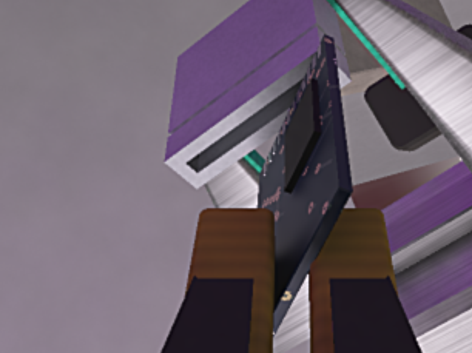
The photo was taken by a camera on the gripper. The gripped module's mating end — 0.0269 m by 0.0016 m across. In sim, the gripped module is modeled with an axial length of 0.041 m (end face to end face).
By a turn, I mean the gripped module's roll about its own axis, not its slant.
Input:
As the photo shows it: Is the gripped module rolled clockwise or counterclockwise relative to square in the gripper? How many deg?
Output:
22.3 deg clockwise
